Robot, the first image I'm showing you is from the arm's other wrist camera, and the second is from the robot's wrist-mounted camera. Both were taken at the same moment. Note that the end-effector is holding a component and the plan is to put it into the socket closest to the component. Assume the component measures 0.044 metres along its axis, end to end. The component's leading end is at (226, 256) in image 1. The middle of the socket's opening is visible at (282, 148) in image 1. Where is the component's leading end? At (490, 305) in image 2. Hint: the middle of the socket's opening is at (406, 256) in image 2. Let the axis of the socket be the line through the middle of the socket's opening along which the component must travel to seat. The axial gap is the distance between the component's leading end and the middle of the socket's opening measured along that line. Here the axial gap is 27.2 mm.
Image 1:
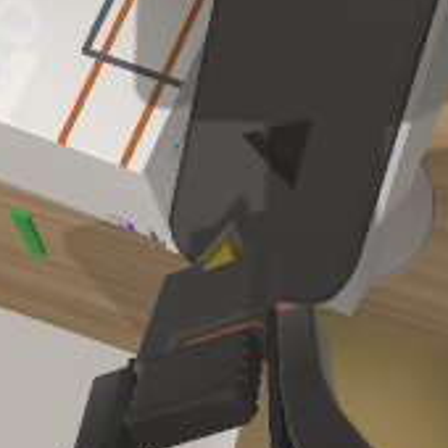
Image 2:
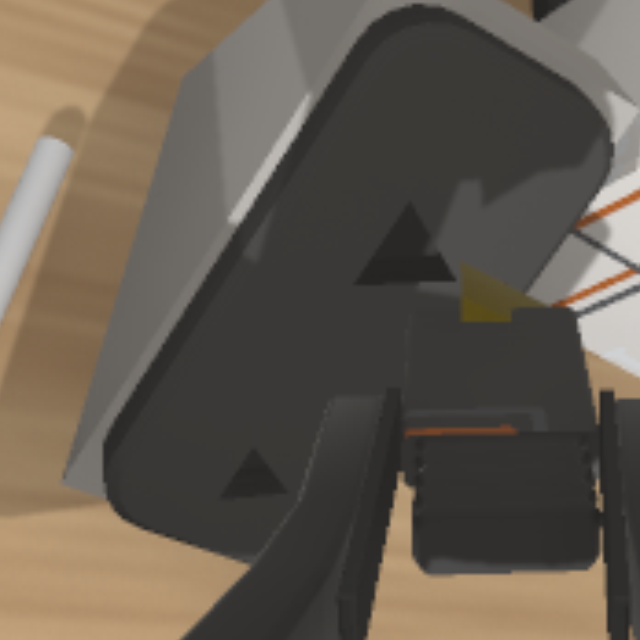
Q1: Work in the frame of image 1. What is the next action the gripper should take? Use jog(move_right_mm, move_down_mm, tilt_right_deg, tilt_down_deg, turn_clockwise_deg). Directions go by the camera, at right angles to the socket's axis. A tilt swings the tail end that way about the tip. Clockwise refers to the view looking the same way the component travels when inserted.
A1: jog(-0.4, -9.0, -15, -3, 34)

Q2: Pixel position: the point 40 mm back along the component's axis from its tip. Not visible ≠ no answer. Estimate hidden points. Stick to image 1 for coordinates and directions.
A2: (194, 399)

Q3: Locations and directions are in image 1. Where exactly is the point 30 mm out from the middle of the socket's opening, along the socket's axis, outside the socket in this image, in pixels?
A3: (216, 199)

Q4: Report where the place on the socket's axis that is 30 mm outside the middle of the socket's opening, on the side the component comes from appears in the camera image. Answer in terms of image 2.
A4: (470, 396)

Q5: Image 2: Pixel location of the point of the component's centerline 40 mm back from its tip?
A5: (505, 515)

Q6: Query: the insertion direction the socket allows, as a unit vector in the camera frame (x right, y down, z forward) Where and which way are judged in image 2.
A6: [-0.30, -0.53, 0.80]

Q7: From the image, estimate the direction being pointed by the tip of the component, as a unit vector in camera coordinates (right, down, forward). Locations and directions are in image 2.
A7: [-0.08, -0.43, 0.90]

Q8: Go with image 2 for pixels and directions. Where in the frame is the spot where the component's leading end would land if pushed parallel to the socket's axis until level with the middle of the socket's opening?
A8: (429, 187)

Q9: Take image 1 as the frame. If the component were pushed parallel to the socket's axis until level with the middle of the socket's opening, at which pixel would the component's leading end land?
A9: (283, 202)

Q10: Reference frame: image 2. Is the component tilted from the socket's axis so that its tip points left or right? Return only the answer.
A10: Right

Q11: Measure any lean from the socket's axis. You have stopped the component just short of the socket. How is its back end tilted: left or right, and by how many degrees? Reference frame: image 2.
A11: Left, 9°

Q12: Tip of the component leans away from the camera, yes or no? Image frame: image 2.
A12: Yes

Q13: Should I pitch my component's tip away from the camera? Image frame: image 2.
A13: No.
